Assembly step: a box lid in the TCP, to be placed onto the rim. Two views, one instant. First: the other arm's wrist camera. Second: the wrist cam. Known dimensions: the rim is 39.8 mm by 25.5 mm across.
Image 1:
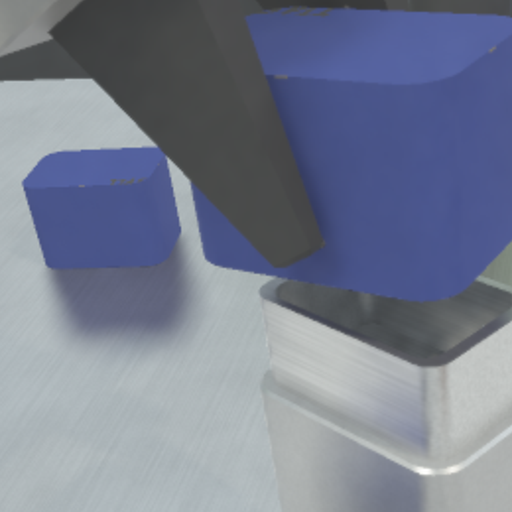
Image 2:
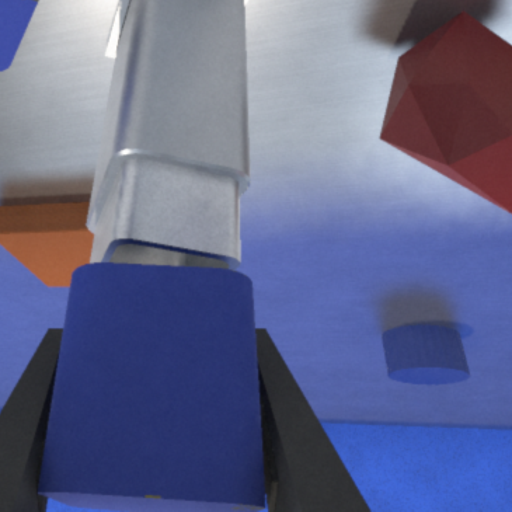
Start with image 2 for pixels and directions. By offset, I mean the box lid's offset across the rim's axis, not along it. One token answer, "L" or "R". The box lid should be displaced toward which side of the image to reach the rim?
L
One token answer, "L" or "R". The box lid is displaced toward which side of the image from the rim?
R
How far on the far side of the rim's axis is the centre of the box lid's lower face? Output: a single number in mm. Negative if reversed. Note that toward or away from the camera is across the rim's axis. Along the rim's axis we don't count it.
-6.1
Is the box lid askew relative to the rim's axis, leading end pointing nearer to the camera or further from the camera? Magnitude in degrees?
1 deg further
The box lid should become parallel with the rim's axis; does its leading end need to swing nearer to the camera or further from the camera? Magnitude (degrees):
1 deg nearer
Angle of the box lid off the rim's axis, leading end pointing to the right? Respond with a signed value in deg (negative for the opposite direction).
-1
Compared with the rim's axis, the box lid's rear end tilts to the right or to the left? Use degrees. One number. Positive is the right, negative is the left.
1
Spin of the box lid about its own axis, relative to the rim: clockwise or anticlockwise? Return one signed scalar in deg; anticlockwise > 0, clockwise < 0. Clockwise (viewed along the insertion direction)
15
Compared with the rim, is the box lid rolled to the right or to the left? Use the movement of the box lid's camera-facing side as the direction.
Left
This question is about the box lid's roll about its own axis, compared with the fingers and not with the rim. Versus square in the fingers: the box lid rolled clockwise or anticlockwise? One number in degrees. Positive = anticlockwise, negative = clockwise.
0
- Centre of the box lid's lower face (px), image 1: (360, 240)
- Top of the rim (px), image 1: (392, 295)
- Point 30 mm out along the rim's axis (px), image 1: (377, 107)
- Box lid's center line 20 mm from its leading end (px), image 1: (348, 114)
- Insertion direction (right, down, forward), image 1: [0.10, 0.79, 0.61]
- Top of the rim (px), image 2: (154, 282)
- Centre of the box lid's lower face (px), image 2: (161, 310)
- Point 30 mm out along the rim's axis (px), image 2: (140, 451)
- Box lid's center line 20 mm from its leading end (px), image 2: (156, 430)
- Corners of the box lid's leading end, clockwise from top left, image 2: (67, 259), (257, 269), (230, 347), (94, 339)
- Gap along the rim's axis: 7.5 mm
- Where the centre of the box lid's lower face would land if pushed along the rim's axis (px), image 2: (164, 272)
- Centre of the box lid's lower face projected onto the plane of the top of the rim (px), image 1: (364, 282)
